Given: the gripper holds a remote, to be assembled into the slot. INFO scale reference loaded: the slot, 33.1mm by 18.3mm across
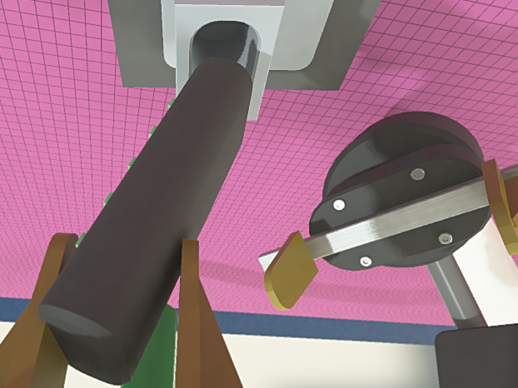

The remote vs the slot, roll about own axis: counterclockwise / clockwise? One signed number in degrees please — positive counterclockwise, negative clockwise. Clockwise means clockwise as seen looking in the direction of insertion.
1

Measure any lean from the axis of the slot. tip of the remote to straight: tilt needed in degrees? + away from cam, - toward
-15°

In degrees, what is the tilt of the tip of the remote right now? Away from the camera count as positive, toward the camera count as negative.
+15°

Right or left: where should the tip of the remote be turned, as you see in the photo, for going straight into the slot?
left

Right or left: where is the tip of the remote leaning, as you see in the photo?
right

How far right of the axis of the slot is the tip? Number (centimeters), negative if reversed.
-0.05

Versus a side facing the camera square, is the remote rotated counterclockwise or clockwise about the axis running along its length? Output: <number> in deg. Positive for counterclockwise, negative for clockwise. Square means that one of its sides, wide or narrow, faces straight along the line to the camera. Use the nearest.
18

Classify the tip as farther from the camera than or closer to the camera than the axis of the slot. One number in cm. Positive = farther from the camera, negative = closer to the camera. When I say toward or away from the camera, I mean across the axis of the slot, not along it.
0.40
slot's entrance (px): [222, 72]
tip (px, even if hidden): [221, 107]
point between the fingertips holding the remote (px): [131, 245]
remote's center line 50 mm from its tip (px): [153, 229]
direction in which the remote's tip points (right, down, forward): [0.37, -0.77, 0.52]
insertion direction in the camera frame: [0.02, -0.94, 0.35]
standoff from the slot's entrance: 0.95 cm
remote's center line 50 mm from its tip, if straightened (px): [223, 264]
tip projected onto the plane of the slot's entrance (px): [220, 82]
